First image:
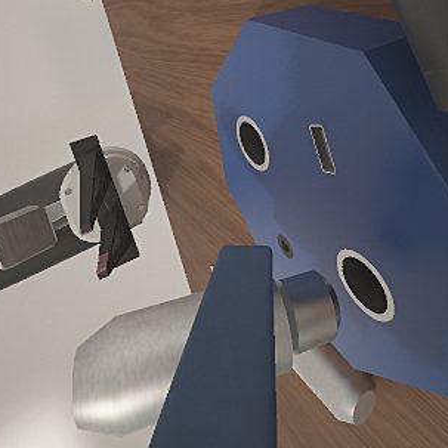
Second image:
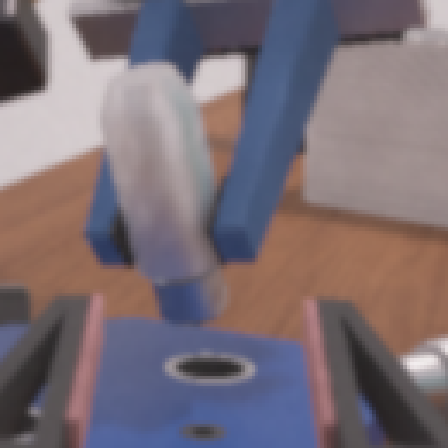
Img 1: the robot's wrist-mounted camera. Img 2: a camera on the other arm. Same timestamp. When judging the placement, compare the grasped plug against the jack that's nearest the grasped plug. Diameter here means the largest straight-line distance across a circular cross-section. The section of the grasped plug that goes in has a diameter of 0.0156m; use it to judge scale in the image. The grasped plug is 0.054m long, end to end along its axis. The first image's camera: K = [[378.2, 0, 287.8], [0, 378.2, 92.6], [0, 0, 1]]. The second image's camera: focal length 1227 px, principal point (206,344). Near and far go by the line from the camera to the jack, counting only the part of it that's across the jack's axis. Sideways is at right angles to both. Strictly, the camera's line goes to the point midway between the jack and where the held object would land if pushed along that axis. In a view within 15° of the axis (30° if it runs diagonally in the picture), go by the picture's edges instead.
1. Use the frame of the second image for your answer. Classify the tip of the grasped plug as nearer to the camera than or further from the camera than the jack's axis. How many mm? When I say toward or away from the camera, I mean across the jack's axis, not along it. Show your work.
The second image: tip at (196,314), jack at (210,368)
The first image: tip at (329,301), jack at (363,284)
Let g be the gap along the axis, d the offset away from the second image's camera, and s the offset to the right in the second image
s ≈ -3.3 mm
In the second image it looks 11.5 mm out along the axis: 0.95 g + 0.32 d = 11.5
In the first image it looks 9.0 mm out along the axis: 0.88 g - 0.37 d + 0.3 s = 9.0
Solving: g = 11.8 mm, d = 1.0 mm
=> Further, 1.0 mm

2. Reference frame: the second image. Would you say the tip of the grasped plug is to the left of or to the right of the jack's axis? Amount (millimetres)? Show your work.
Tip at (196,314), jack at (210,368)
Gap along the axis ≈ 11.8 mm
Pushed straight in, it lands at (194,366)
Its miss has a component of 15.1 px to the left
Scale that way ≈ 4.54 px/mm
Offset = 15.1 / 4.54 = 3.3 mm
=> Left, 3.3 mm

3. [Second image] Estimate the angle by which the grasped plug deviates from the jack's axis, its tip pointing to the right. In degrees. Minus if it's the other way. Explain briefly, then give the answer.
Tip at (196,314)
50 mm back along its center line: (145,96)
If it were straight, that would be at (202,81)
The difference has a component of 55.0 px to the left
At about 4.95 px/mm, that's 55.0 / 4.95 = 11.1 mm
Its tail end leans asin(11.1 / 50) = 13° that way, so its tip points to the right
=> +13

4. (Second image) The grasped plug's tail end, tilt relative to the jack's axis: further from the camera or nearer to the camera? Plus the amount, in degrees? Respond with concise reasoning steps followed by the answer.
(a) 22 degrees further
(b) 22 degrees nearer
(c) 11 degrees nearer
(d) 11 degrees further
If it were straight, the grasped plug would be seen about 74° from end-on
It's seen about 63° from end-on
Its tail end leans 74 - 63 = 11° nearer to the camera, so its tip points further from the camera
=> c
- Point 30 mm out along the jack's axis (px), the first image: (271,362)
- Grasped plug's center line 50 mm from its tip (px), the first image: (104,377)
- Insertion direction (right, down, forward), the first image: [0.78, -0.30, 0.54]
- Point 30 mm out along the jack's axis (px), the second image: (213,234)
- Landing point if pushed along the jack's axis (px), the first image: (362,274)

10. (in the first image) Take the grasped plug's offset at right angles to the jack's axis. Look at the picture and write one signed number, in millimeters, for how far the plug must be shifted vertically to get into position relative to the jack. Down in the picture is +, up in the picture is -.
+2.0 mm
